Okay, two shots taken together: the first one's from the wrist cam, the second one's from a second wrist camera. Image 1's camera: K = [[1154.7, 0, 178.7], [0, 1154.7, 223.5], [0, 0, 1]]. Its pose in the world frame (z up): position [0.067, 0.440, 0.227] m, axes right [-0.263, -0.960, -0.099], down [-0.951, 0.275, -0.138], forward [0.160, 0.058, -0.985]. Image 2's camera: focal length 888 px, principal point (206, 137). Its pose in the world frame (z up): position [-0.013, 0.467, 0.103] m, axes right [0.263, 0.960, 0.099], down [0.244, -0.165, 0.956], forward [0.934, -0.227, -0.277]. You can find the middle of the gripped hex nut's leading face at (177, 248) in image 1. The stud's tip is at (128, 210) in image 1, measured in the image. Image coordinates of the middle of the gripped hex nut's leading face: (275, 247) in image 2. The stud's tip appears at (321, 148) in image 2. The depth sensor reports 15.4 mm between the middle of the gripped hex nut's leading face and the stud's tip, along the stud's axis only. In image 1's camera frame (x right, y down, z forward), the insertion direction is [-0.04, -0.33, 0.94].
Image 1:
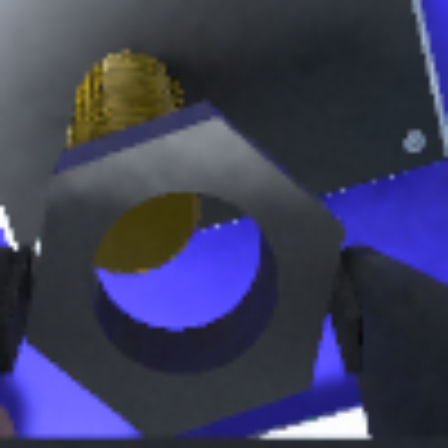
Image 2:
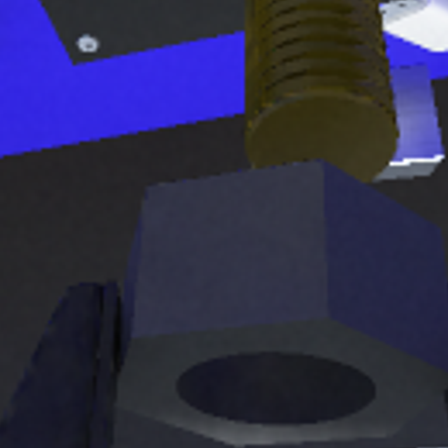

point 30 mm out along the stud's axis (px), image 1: (127, 296)
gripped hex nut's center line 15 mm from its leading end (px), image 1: (183, 280)
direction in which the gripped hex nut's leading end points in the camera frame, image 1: [-0.05, -0.21, 0.98]
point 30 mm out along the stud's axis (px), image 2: (336, 363)
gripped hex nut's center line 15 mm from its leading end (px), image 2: (275, 373)
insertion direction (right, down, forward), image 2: [0.04, -0.72, 0.69]
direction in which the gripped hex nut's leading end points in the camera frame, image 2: [0.05, -0.80, 0.59]
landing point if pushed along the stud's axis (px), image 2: (273, 148)
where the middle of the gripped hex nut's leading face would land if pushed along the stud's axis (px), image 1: (173, 208)
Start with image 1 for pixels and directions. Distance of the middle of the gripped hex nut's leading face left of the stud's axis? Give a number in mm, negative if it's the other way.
-6
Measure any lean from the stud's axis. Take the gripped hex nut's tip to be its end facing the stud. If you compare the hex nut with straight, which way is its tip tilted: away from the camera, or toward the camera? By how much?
Away from the camera, 7 degrees
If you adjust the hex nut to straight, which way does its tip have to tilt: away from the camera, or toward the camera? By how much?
Toward the camera, 7 degrees
